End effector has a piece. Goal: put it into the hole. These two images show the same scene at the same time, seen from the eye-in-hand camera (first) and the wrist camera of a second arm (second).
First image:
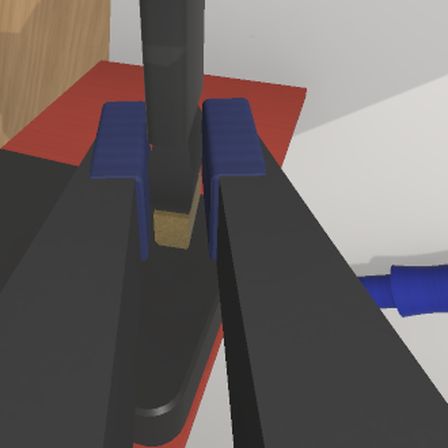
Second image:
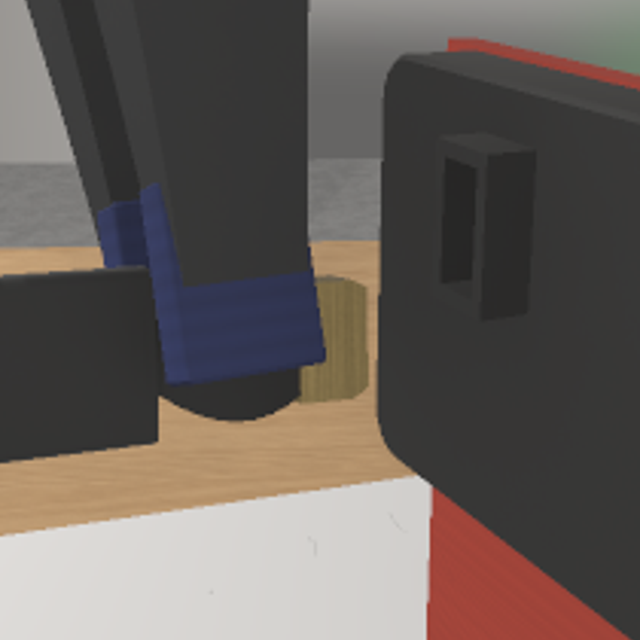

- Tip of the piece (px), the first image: (178, 223)
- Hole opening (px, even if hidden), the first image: (53, 270)
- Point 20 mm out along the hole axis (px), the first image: (35, 189)
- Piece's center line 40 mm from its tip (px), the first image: (176, 43)
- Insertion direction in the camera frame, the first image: [0.06, 0.84, 0.54]
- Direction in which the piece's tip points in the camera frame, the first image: [0.06, 0.81, 0.59]
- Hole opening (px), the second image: (458, 228)
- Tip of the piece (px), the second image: (357, 334)
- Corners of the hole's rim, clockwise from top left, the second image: (444, 156), (477, 168), (471, 300), (440, 284)
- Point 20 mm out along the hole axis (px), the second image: (294, 248)
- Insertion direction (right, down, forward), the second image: [0.88, -0.11, 0.45]
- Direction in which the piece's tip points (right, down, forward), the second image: [0.89, -0.06, 0.45]
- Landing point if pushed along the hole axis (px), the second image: (373, 331)
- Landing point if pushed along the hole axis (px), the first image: (179, 232)
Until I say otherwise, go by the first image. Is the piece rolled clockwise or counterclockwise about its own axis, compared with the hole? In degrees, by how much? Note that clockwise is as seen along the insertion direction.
Counterclockwise, 10°
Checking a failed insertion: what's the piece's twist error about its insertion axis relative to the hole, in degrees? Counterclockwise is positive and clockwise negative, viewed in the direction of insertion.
10°
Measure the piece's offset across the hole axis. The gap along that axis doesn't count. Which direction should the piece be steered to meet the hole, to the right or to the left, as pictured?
It should be steered to the left.
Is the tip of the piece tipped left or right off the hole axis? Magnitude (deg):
0°
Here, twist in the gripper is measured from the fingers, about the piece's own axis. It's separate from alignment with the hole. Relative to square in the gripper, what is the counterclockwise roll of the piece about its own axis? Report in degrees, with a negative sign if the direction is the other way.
-12
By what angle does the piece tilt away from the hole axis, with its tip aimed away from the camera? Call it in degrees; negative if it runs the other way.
3
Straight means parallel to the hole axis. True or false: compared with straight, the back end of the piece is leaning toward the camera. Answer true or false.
true
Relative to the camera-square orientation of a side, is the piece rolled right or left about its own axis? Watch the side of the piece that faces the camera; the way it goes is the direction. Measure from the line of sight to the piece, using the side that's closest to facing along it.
Left
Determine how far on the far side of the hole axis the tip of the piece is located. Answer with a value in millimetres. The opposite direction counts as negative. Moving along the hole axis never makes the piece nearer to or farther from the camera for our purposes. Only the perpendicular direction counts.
6.0
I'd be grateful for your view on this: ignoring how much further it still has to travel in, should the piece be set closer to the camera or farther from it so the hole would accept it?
closer
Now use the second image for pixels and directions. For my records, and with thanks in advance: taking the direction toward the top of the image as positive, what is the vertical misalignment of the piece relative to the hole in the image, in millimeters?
-10.8 mm
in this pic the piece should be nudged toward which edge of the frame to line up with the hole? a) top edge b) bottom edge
a
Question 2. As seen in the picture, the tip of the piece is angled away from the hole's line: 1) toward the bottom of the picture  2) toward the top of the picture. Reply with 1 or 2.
1
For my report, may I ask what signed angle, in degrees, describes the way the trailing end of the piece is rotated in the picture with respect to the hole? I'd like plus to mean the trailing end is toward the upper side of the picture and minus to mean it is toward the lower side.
+3°
